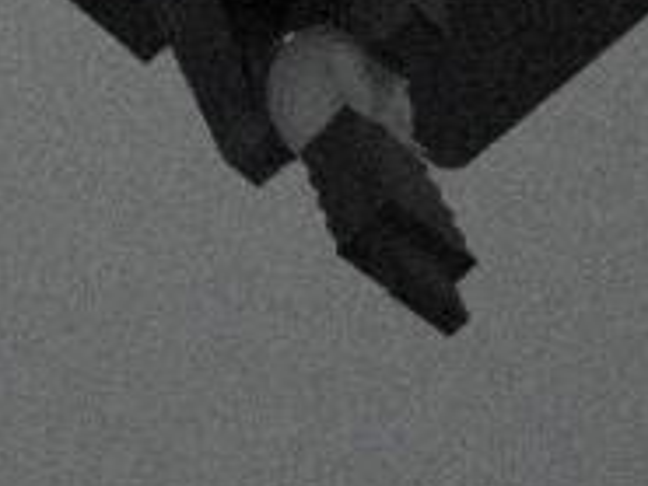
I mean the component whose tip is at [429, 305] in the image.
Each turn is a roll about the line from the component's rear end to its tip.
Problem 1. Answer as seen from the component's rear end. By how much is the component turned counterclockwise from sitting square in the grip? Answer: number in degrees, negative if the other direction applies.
-5.0
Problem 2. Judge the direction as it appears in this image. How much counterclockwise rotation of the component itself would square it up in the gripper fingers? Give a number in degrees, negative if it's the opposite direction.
-5.0
